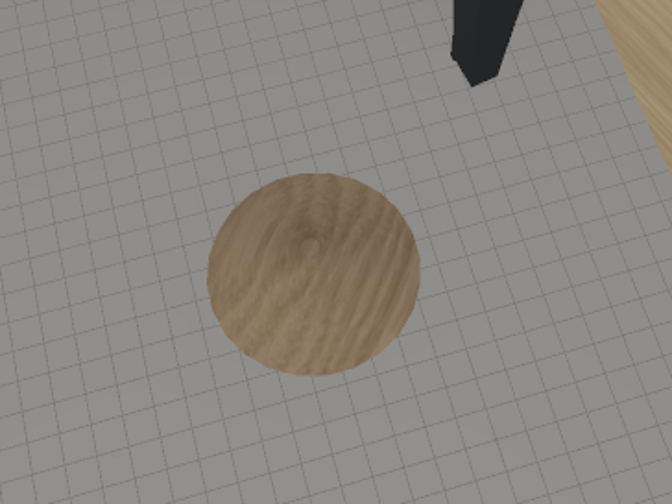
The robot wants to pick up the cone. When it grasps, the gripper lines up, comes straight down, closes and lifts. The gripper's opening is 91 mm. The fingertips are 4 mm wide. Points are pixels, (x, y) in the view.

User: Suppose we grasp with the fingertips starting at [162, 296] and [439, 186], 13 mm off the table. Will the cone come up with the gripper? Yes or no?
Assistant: No
